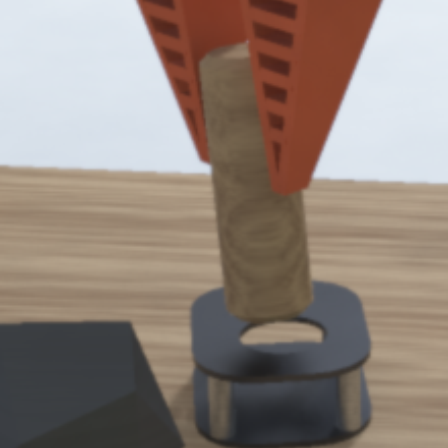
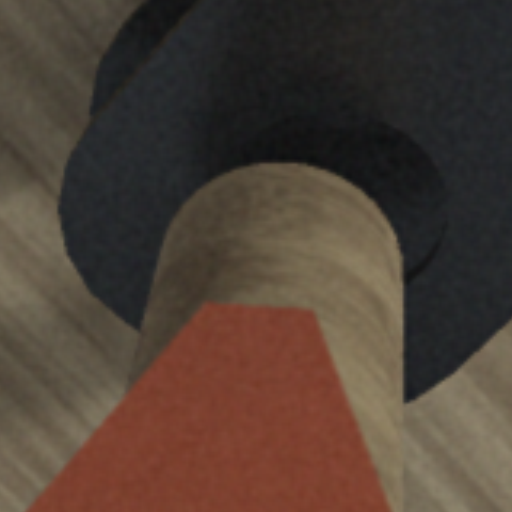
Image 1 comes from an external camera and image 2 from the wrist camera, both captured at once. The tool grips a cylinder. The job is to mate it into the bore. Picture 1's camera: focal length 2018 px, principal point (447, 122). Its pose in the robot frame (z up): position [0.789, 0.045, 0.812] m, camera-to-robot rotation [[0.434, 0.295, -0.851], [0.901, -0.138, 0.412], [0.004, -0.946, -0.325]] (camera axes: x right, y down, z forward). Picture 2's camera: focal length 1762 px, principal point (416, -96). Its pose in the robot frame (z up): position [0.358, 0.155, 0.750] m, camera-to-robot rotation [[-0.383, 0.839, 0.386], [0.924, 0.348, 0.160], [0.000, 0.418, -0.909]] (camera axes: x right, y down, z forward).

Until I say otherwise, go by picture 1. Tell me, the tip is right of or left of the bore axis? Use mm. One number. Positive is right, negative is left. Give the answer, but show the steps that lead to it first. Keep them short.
Tip at (270, 311), bore at (283, 334)
Gap along the axis ≈ 6.2 mm
Pushed straight in, it lands at (271, 339)
Its miss has a component of 12.3 px left
Scale that way ≈ 4.89 px/mm
Offset = 12.3 / 4.89 = 2.5 mm
Answer: -2.5

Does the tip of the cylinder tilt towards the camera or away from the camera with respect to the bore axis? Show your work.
If it were straight, the cylinder would be seen about 66° from end-on
It's seen about 71° from end-on
Its tail end leans 71 - 66 = 5° away from the camera, so its tip points towards the camera
Answer: Towards

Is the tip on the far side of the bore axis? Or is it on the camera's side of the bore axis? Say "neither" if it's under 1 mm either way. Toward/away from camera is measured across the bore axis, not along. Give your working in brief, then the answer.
Picture 1: tip at (270, 311), bore at (283, 334)
Picture 2: tip at (282, 259), bore at (332, 211)
Let g be the gap along the axis, d the offset away from picture 1's camera, and s the offset to the right in picture 1
s ≈ -2.5 mm
In picture 1 it looks 4.6 mm out along the axis: 0.91 g + 0.42 d = 4.6
In picture 2 it looks 3.8 mm out along the axis: 0.57 g - 0.64 d + 0.51 s = 3.8
Solving: g = 6.2 mm, d = -2.4 mm
Answer: Camera's side

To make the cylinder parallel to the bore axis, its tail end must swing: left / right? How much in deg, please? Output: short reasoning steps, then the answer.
Tip at (270, 311)
50 mm back along its center line: (245, 72)
If it were straight, that would be at (264, 77)
The difference has a component of 18.5 px left
At about 5.11 px/mm, that's 18.5 / 5.11 = 3.6 mm
Its tail end leans asin(3.6 / 50) = 4° that way, so its tip points right
Answer: 4 deg right
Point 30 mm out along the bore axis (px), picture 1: (280, 198)
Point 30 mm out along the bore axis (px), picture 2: (311, 488)
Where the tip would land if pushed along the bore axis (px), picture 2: (288, 211)
